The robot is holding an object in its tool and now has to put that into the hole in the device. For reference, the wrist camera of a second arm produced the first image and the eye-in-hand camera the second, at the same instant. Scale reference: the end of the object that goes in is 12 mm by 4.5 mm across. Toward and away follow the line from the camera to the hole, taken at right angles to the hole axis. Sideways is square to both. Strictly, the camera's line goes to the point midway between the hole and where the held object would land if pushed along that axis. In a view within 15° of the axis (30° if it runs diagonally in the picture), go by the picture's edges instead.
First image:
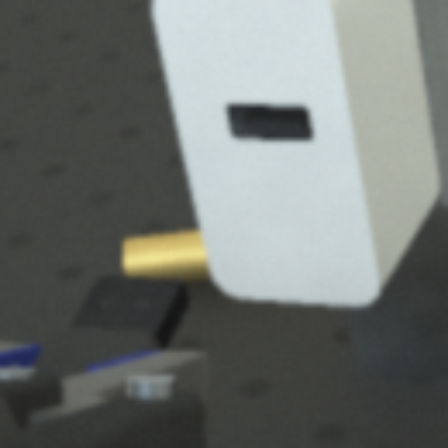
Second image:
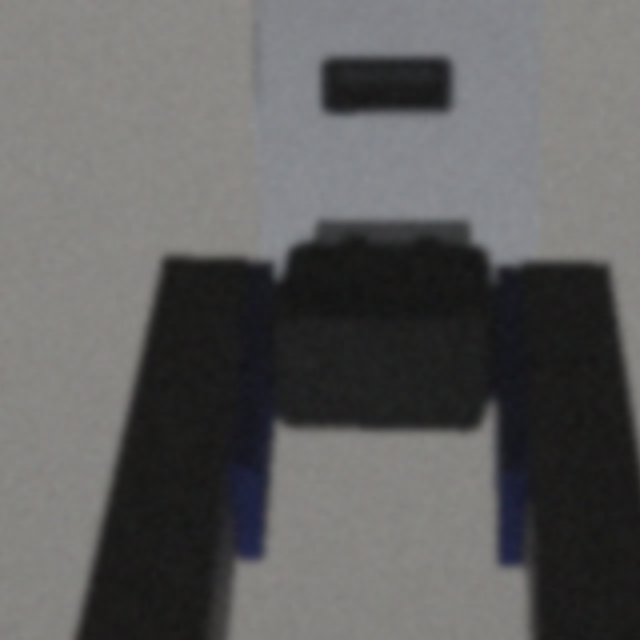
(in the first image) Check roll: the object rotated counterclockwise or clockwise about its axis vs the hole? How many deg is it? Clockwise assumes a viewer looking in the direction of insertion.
0°

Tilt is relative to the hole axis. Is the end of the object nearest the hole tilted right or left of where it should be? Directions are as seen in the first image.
left

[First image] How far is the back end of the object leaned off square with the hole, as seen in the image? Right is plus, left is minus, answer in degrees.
7°

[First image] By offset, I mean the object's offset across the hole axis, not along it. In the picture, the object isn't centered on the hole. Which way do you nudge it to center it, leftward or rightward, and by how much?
Leftward, 1 mm

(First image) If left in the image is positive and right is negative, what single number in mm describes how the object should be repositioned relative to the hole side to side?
+1 mm
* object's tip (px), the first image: (144, 288)
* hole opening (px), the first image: (269, 122)
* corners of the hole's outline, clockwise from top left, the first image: (229, 106), (305, 109), (310, 138), (234, 135)
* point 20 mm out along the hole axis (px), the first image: (214, 190)
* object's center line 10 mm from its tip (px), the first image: (117, 340)
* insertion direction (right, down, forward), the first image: [0.24, -0.45, 0.86]
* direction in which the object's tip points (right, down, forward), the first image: [0.17, -0.55, 0.82]
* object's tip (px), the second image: (393, 247)
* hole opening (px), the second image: (386, 85)
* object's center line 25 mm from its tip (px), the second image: (382, 353)
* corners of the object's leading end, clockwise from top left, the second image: (316, 218), (471, 220), (471, 277), (316, 275)
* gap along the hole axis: 44 mm
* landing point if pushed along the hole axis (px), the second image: (379, 80)
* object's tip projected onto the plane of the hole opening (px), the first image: (274, 126)

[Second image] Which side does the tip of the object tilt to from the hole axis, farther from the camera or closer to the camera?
farther

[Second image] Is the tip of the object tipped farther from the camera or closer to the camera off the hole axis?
farther
